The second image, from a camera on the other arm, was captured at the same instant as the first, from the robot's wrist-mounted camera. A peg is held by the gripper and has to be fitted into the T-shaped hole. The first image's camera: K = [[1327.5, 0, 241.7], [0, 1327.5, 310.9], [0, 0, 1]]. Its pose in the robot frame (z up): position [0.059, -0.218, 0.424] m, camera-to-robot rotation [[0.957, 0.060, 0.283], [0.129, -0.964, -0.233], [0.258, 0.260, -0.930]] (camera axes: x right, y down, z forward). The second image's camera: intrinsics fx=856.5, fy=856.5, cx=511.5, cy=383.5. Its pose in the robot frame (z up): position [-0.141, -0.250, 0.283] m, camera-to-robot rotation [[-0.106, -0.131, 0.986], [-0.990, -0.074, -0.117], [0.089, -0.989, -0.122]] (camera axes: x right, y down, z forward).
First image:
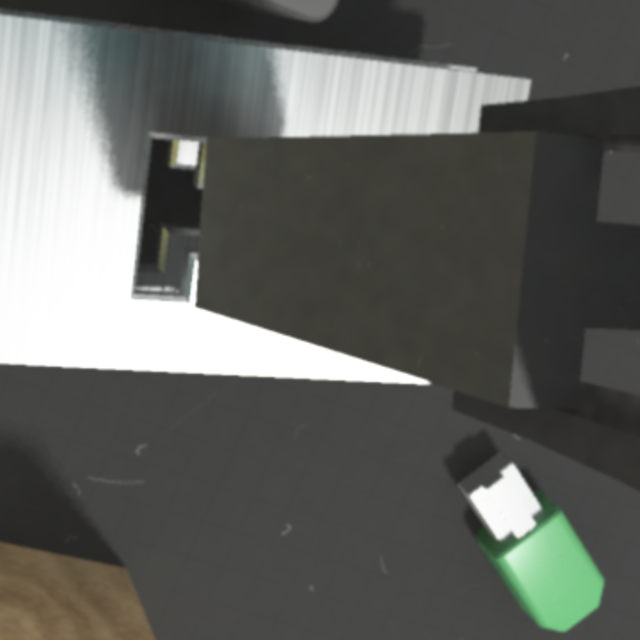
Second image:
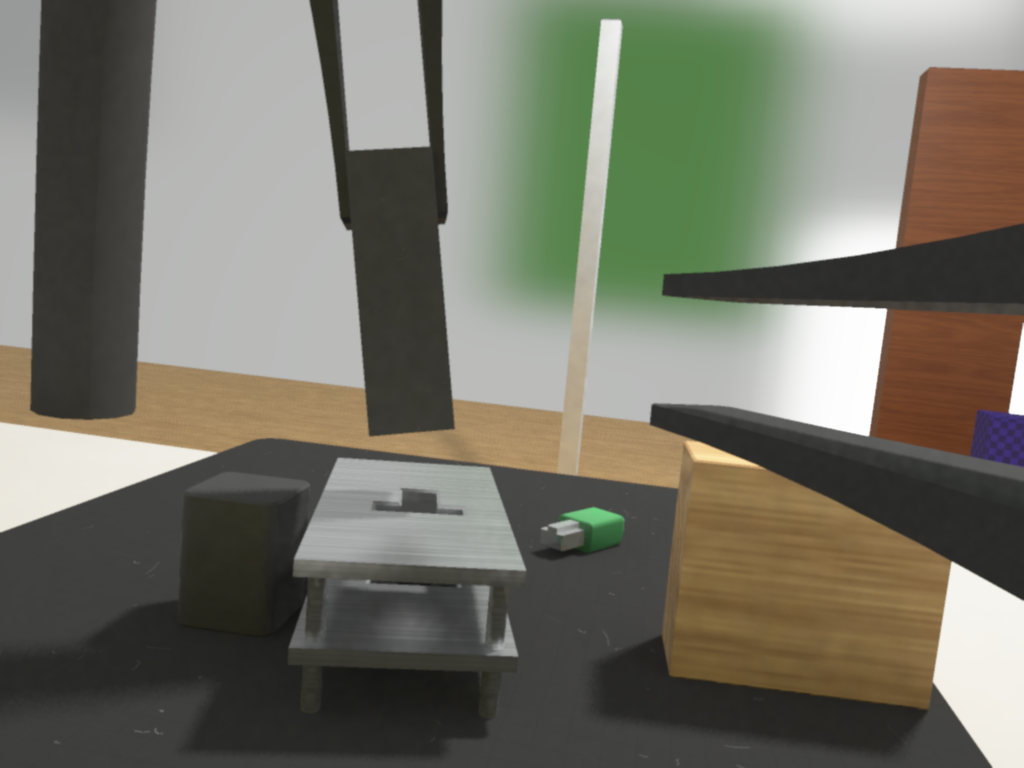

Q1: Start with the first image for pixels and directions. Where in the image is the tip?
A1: (277, 229)
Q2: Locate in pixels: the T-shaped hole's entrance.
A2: (220, 224)
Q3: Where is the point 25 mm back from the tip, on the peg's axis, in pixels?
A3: (352, 239)
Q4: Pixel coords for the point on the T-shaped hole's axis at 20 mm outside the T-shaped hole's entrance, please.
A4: (252, 250)
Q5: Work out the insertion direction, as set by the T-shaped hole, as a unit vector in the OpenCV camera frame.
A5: [-0.26, -0.26, 0.93]
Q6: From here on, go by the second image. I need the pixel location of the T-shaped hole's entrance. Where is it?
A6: (419, 500)
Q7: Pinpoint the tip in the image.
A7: (412, 429)
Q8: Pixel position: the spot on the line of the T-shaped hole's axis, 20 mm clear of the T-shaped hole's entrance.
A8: (424, 436)
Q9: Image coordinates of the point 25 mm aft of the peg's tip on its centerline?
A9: (405, 349)
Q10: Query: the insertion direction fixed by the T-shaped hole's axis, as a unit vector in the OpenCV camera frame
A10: [-0.09, 0.99, 0.12]
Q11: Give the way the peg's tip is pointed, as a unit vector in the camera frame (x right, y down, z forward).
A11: [0.08, 1.00, 0.03]
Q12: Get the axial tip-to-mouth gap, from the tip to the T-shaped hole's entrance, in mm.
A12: 21
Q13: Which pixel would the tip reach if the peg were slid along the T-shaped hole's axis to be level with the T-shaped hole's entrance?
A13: (407, 497)
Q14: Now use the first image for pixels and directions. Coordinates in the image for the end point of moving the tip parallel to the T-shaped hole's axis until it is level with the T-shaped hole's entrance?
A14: (241, 203)
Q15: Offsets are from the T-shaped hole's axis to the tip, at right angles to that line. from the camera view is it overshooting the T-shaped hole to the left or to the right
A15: to the right
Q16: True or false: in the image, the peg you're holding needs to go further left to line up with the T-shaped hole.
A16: True
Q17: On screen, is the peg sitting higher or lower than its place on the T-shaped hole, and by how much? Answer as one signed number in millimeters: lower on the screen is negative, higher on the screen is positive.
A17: +3 mm
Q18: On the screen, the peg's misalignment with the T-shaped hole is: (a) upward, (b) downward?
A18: (a) upward
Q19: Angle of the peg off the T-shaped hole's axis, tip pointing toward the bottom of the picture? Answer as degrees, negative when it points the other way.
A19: 8.0
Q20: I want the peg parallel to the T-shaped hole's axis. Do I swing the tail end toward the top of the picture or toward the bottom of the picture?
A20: Down
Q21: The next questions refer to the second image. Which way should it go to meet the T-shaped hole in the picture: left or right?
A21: Right
